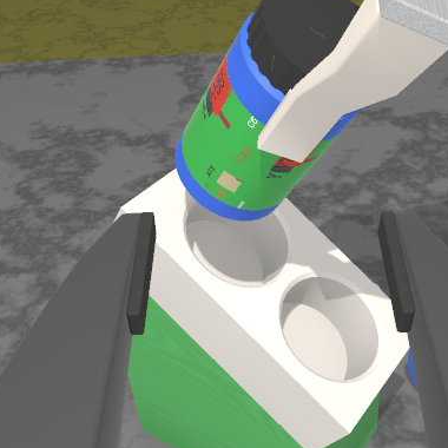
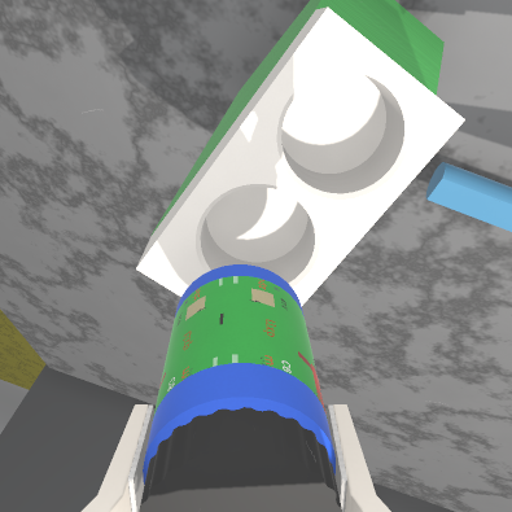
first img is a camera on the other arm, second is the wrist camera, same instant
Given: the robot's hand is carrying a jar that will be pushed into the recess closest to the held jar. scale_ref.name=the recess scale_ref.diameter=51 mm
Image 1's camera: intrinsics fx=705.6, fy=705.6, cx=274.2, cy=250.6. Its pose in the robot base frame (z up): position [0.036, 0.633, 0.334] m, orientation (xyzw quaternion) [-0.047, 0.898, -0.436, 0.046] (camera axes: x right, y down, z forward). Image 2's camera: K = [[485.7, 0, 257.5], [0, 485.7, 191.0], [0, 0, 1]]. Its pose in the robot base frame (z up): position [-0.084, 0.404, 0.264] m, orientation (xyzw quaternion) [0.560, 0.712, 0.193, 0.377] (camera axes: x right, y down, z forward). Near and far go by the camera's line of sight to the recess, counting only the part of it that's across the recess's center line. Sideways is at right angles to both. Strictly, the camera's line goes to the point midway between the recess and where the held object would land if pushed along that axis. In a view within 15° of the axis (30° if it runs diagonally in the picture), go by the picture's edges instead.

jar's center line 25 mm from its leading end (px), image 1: (253, 137)
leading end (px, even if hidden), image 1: (229, 171)
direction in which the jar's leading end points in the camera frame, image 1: [-0.43, 0.46, 0.78]
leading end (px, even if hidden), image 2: (239, 318)
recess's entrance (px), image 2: (257, 243)
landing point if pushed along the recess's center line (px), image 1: (204, 209)
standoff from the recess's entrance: 31 mm
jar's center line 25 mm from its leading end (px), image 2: (239, 360)
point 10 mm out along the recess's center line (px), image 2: (258, 253)
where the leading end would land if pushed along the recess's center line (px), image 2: (241, 279)
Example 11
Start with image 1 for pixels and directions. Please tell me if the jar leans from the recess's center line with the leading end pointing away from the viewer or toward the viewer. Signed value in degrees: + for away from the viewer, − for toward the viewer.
1.4
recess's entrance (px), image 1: (240, 233)
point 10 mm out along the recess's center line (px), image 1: (248, 222)
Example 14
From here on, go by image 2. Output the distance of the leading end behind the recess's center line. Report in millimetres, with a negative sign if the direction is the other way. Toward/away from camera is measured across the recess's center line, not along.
18
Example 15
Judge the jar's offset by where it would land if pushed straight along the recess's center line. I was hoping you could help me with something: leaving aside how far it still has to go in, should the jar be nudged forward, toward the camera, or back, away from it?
forward
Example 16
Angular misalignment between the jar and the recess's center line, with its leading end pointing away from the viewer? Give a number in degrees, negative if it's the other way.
0.1
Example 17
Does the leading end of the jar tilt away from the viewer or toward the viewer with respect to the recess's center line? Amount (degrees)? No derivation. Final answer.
away, 0.1 degrees
